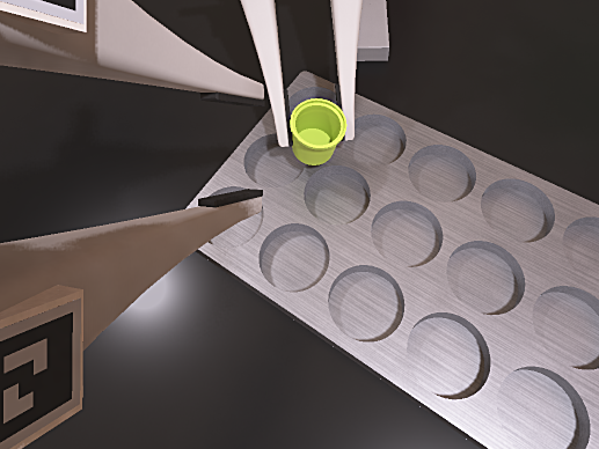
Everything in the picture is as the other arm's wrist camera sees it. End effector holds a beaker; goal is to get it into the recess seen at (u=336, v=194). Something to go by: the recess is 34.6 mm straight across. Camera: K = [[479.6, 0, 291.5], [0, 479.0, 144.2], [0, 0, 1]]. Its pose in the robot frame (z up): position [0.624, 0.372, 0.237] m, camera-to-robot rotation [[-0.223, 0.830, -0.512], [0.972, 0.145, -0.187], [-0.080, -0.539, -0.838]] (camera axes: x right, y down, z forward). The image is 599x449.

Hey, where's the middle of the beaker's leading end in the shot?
(313, 146)
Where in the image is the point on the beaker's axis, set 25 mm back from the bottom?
(318, 122)
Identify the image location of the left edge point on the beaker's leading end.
(292, 145)
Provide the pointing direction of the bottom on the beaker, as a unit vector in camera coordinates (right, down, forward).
[-0.07, 0.45, 0.89]
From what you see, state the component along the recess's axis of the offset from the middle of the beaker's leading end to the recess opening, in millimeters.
12.7 mm
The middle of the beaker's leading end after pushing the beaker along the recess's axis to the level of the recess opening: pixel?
(314, 158)
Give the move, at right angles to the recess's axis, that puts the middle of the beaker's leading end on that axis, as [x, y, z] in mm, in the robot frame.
[19.1, 16.0, 0.0]
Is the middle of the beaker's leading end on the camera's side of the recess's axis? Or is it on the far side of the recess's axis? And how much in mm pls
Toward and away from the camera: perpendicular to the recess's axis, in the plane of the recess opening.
Far side, 22.2 mm
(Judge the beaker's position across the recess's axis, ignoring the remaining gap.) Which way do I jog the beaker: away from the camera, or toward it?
toward
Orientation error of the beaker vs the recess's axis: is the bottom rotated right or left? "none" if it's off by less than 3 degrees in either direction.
Left
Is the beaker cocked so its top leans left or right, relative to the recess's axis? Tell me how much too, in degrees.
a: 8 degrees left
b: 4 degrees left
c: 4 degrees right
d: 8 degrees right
d
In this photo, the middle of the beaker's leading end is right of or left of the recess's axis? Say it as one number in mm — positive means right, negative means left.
-11.3
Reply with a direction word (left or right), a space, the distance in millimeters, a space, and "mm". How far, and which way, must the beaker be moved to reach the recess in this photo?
right 11.3 mm
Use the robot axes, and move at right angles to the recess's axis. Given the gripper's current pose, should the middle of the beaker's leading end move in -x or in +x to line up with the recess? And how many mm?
+x, 19.1 mm
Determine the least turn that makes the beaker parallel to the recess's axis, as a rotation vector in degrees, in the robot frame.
[10, -4, 0]
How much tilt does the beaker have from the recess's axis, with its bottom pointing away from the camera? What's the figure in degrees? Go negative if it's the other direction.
6
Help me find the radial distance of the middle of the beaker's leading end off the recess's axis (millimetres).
24.9 mm
